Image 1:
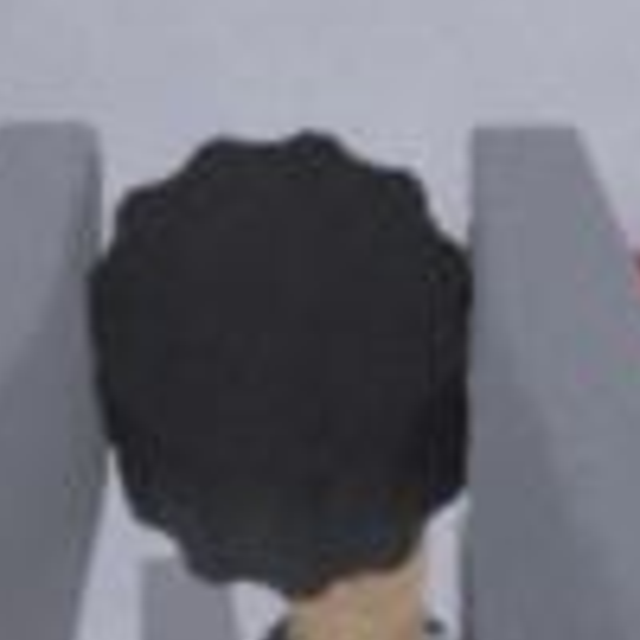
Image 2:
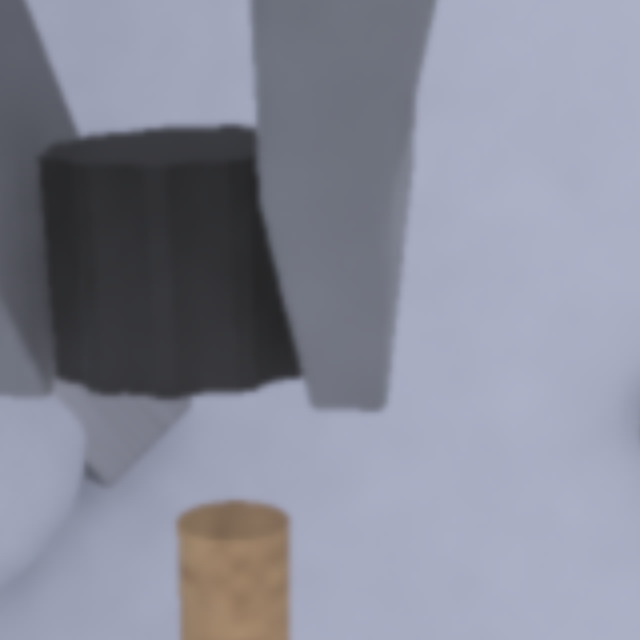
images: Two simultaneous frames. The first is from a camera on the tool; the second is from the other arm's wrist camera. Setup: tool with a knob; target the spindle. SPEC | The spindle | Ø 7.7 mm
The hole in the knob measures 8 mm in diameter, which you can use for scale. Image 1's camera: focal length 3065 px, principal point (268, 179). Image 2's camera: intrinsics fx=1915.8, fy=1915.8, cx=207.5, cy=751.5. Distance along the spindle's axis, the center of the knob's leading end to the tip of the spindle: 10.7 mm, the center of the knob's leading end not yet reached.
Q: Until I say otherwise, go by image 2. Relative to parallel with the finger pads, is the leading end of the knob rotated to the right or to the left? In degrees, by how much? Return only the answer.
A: 2° right

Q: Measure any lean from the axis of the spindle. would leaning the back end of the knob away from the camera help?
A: no

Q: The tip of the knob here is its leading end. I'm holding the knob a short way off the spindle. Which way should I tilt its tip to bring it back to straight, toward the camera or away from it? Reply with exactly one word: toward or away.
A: away

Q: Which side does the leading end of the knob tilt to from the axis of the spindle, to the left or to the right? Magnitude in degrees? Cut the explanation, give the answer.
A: 1° right

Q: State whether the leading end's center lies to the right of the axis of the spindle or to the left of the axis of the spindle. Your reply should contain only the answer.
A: left

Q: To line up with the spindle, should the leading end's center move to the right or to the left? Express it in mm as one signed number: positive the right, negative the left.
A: 3

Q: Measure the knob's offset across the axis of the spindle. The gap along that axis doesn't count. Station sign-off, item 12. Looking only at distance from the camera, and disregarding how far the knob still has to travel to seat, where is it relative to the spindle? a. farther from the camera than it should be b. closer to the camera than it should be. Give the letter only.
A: a
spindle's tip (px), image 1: (354, 512)
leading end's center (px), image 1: (293, 430)
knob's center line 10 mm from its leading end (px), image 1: (280, 338)
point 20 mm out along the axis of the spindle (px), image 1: (350, 353)
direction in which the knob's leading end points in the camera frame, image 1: [0.06, 0.48, 0.87]
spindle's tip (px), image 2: (233, 520)
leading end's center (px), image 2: (188, 364)
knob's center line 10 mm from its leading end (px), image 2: (180, 207)
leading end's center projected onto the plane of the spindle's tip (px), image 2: (192, 517)
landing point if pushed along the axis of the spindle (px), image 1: (298, 510)

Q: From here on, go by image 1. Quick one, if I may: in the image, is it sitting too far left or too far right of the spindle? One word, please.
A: left

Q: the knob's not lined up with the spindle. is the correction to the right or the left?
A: to the right
